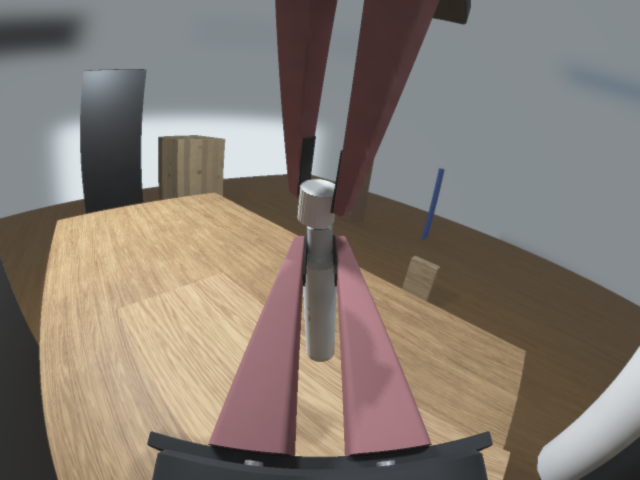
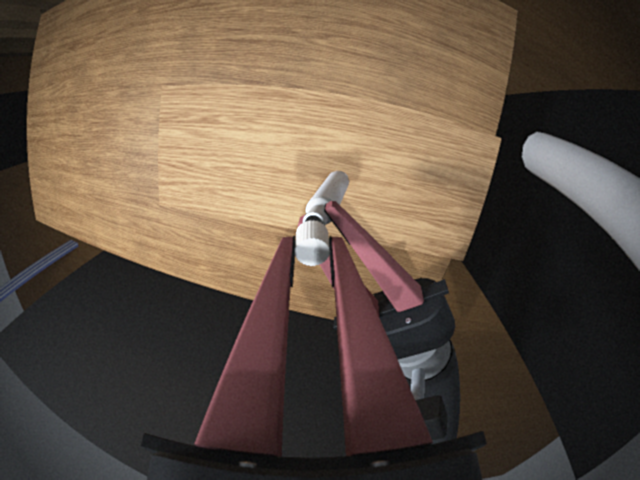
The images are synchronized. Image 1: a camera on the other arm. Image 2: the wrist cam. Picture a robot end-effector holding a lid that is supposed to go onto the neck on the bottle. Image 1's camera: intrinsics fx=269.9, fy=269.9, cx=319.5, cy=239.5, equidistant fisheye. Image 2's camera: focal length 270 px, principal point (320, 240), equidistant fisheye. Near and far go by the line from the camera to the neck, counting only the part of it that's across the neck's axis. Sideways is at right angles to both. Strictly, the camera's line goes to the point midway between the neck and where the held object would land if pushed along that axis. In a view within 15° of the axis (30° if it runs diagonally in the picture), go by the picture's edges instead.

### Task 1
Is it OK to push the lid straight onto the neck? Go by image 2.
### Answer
Not yet. Tilt the lid's tail end 15.9° left, pivoting on its leading end. Shift the lid 2.5 mm left and 4.0 mm to the near side. Then guide it straight on.
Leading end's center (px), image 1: (315, 218)
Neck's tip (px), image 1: (319, 225)
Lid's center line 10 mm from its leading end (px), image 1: (318, 202)
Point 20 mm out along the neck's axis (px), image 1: (319, 191)
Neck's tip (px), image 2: (313, 223)
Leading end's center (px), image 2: (312, 234)
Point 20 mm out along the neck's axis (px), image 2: (305, 237)
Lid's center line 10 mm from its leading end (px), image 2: (312, 243)
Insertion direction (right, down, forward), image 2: [0.22, -0.46, 0.86]
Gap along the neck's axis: 6.0 mm
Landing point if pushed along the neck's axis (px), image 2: (314, 229)
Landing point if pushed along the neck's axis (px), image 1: (316, 228)
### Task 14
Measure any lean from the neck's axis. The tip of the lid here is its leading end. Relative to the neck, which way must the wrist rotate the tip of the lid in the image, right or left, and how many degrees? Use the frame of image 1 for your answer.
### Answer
Right, 7.3 degrees
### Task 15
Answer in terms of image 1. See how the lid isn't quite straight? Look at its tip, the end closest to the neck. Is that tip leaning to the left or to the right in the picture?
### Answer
Left
